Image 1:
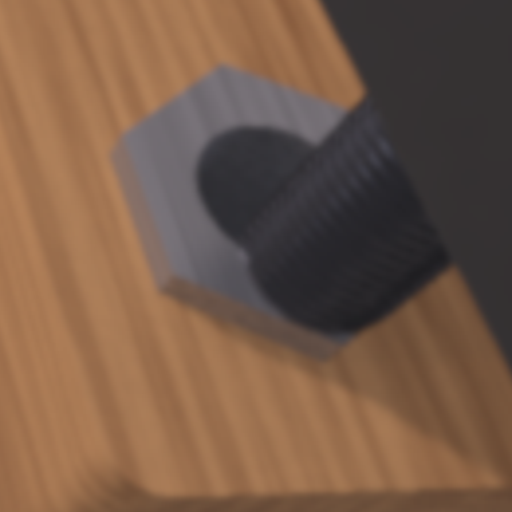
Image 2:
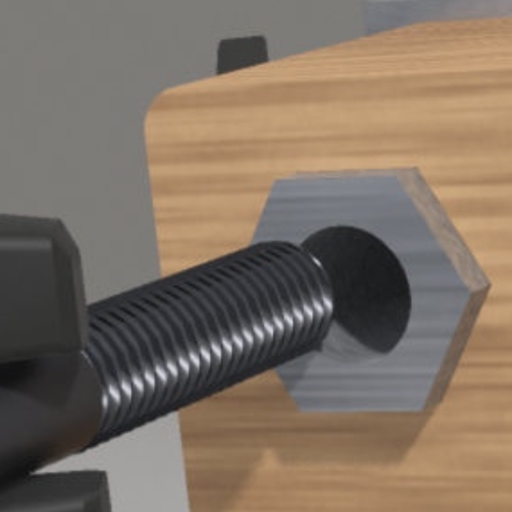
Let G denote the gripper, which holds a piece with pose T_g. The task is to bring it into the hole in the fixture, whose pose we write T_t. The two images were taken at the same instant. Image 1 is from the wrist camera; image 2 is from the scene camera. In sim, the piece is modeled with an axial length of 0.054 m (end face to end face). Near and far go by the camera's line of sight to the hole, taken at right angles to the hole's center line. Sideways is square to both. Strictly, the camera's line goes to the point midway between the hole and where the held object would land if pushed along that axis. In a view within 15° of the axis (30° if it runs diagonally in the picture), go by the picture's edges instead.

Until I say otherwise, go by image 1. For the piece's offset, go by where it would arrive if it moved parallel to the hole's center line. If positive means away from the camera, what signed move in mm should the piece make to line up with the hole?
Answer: +2.7 mm
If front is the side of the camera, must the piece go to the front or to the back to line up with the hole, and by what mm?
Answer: To the back, 2.7 mm.
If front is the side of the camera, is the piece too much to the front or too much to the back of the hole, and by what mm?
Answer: Too much to the front, 2.7 mm.
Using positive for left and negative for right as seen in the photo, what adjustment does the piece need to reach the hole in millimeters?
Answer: +3.8 mm
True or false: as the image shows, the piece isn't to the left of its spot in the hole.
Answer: True
